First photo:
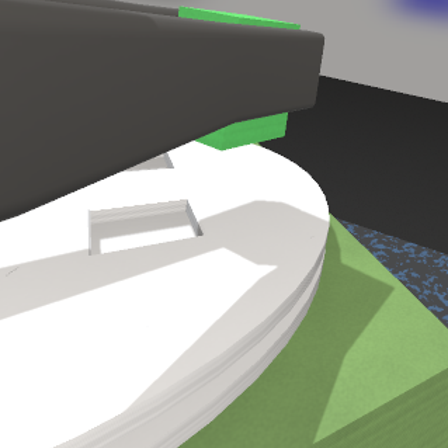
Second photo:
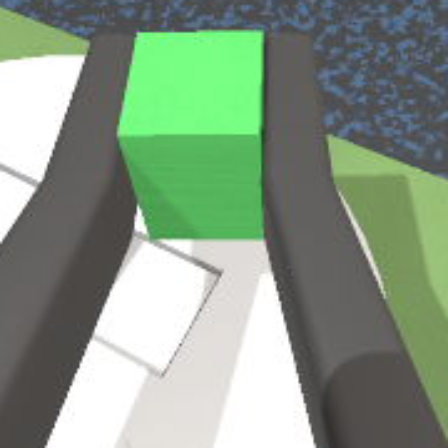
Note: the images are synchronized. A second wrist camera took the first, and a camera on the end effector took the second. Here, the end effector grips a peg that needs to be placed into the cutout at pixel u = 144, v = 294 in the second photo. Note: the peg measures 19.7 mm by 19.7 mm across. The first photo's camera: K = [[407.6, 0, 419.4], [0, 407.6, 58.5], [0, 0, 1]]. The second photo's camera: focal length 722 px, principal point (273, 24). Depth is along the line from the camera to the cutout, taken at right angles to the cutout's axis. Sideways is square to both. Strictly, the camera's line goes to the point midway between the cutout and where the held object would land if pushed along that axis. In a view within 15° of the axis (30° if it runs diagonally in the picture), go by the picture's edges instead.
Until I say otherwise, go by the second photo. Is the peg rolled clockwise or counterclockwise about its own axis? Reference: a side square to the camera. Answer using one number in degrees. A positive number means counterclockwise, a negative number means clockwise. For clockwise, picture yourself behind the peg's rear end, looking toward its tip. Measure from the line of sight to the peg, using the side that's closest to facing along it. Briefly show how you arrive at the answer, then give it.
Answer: Across its tip, its midline runs from (157, 189) to (267, 188)
Square to the camera, that would run from (156, 199) to (266, 178)
So it's rolled about 12° clockwise
=> -12
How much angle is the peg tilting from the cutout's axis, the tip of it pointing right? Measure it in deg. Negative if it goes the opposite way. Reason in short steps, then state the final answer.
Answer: Tip at (212, 188)
20 mm back along its center line: (200, 120)
If it were straight, that would be at (201, 121)
The difference has a component of 0.5 px left
At about 6.38 px/mm, that's 0.5 / 6.38 = 0.1 mm
Its rear end leans asin(0.1 / 20) = 0° that way
=> 0
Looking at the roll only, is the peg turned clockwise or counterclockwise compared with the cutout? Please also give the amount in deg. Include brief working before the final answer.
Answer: Across its tip, its midline runs from (157, 189) to (267, 188)
Matched to the cutout, that would run from (165, 168) to (261, 210)
So it's rolled about 26° counterclockwise
=> Counterclockwise, 26°
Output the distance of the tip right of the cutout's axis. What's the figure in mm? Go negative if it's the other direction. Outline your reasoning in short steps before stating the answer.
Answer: Tip at (212, 188), cutout at (144, 294)
Gap along the axis ≈ 25.9 mm
Pushed straight in, it lands at (223, 256)
Its miss has a component of 85.8 px right
Scale that way ≈ 5.12 px/mm
Offset = 85.8 / 5.12 = 16.8 mm
=> 16.8
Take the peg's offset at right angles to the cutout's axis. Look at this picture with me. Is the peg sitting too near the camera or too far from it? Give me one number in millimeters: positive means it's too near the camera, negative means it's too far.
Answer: -2.6 mm
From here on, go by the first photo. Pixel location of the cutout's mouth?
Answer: (146, 221)
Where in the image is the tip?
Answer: (227, 132)
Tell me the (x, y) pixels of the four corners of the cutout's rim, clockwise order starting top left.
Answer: (90, 208), (187, 197), (204, 234), (91, 254)
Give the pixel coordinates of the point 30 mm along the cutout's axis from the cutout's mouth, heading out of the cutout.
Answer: (160, 107)
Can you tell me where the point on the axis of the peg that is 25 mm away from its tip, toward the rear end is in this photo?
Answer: (240, 35)
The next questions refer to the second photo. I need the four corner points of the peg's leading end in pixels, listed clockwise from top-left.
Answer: (163, 143), (268, 142), (266, 239), (149, 240)
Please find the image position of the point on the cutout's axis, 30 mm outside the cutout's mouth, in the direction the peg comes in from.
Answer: (116, 217)
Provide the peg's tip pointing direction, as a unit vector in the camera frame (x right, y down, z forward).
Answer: [0.03, 0.70, 0.71]
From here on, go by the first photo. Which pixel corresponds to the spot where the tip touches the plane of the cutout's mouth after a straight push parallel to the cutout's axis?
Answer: (214, 230)
